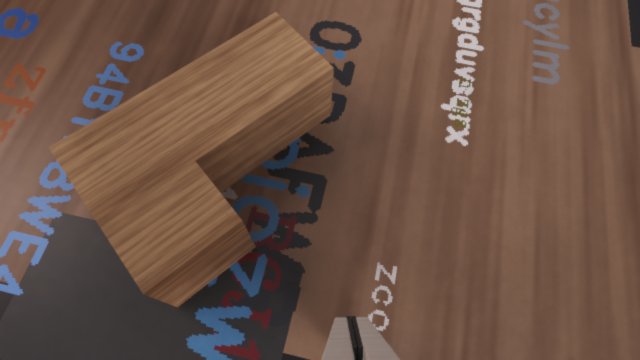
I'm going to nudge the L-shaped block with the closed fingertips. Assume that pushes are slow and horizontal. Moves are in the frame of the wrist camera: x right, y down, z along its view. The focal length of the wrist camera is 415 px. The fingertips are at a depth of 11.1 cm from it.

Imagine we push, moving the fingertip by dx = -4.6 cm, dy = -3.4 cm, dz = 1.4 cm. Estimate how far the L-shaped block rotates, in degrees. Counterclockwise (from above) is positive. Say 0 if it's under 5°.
-21

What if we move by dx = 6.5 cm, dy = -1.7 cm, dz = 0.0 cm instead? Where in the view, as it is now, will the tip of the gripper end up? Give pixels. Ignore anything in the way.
[592, 276]
